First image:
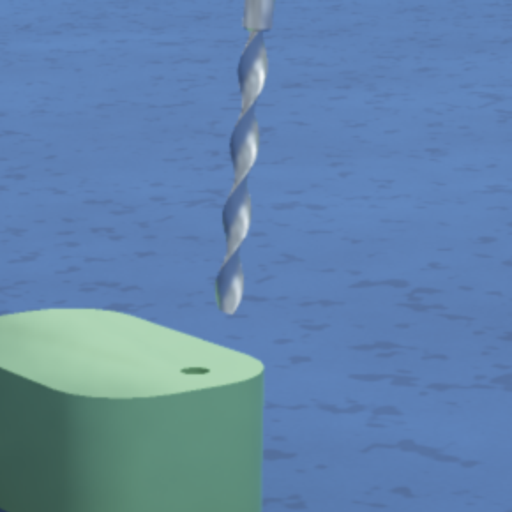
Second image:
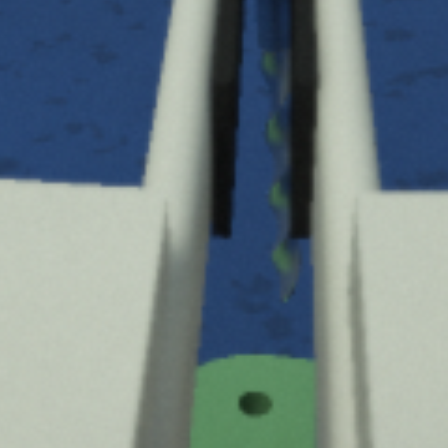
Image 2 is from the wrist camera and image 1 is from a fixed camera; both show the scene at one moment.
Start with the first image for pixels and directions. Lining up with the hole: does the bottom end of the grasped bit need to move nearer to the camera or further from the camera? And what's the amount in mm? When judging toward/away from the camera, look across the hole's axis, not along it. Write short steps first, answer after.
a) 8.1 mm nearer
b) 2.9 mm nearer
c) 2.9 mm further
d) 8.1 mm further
The first image: lower end at (226, 310), hole at (195, 370)
The second image: lower end at (287, 291), hole at (255, 403)
Let g be the gap along the axis, d the offset away from the first image's camera, and s the offset to the right in the first image
s ≈ 3.5 mm
In the first image it looks 6.8 mm out along the axis: 0.97 g + 0.25 d = 6.8
In the second image it looks 12.2 mm out along the axis: 0.63 g - 0.57 d + 0.53 s = 12.2
Solving: g = 9.1 mm, d = -8.1 mm
Answer: d
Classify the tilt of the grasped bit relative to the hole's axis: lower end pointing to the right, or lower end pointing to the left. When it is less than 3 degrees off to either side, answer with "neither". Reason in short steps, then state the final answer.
Lower end at (226, 310)
30 mm back along its center line: (255, 40)
If it were straight, that would be at (229, 39)
The difference has a component of 26.3 px to the right
At about 9.35 px/mm, that's 26.3 / 9.35 = 2.8 mm
Its upper end leans asin(2.8 / 30) = 5° that way, so its lower end points to the left
Answer: Left
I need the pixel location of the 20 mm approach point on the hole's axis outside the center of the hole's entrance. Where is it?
(196, 201)
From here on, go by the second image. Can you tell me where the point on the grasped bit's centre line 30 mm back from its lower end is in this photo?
(276, 55)
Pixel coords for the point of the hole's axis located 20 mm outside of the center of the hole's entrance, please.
(259, 275)
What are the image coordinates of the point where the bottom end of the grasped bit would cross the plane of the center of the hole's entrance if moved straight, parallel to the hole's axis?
(284, 346)
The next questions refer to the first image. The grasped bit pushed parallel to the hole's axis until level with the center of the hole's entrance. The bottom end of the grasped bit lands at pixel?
(225, 388)
